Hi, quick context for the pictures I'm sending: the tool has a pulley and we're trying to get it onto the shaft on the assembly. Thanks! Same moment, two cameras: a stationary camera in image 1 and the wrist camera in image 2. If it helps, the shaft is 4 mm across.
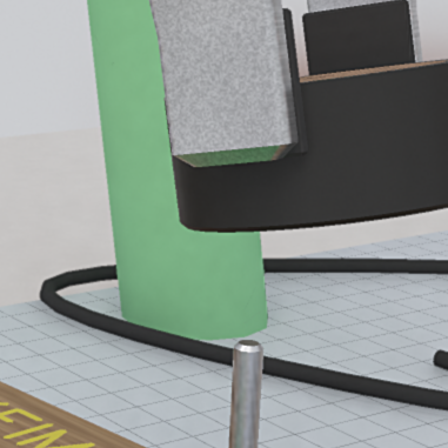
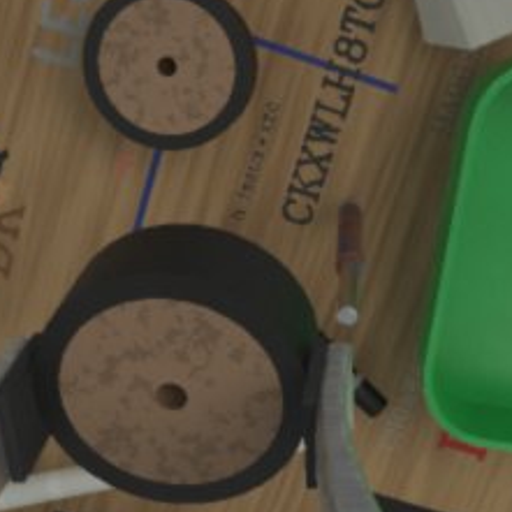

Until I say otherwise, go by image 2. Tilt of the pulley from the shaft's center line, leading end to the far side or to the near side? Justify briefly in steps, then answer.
If it were straight, the pulley would be seen about 21° from end-on
It's seen about 33° from end-on
Its tail end leans 33 - 21 = 12° to the far side, so its leading end points to the near side
Final answer: near side
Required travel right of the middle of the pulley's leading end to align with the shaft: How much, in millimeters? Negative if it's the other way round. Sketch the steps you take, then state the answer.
Leading end at [195, 336], shaft at [347, 317]
Gap along the axis ≈ 13.4 mm
Pushed straight on, it lands at [206, 314]
Its miss has a component of 137.2 px left
Scale that way ≈ 5.12 px/mm
Offset = 137.2 / 5.12 = 26.8 mm
Final answer: 26.8
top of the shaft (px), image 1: [249, 342]
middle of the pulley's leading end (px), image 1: [334, 208]
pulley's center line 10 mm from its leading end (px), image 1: [326, 141]
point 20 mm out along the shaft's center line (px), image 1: [257, 199]
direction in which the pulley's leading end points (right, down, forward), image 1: [0.13, 0.99, 0.07]
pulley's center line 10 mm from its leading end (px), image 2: [183, 365]
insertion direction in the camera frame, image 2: [-0.03, -0.28, 0.96]
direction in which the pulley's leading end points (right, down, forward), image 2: [0.02, -0.48, 0.88]
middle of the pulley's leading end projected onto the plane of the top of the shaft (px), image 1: [328, 295]
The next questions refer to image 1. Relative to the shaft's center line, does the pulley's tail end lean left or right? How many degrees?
10 degrees left
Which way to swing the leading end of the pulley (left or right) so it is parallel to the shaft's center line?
left
